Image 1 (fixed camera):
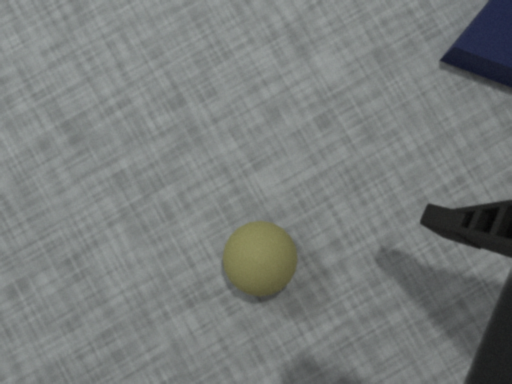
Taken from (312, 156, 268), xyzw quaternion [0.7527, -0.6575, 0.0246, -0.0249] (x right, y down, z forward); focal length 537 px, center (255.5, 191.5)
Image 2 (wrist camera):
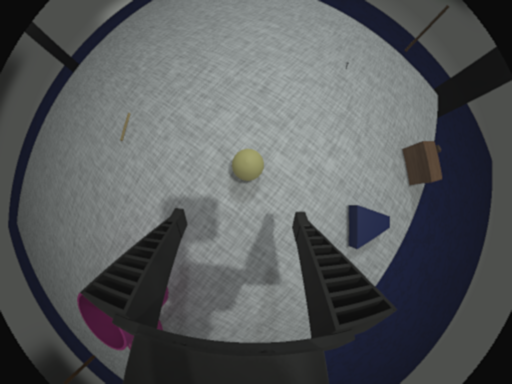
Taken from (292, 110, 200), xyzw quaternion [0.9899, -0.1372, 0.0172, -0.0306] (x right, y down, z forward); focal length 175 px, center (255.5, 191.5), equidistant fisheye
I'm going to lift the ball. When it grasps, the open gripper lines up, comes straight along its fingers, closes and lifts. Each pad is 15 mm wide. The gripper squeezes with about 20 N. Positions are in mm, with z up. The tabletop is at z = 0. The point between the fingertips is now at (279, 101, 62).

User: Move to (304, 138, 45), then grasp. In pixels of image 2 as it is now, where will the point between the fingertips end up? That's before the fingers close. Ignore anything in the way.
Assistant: (255, 169)

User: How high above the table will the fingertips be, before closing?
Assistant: 45 mm

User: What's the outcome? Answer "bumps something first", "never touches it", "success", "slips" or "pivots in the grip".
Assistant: never touches it

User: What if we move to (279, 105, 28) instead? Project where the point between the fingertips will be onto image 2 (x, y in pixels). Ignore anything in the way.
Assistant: (239, 211)
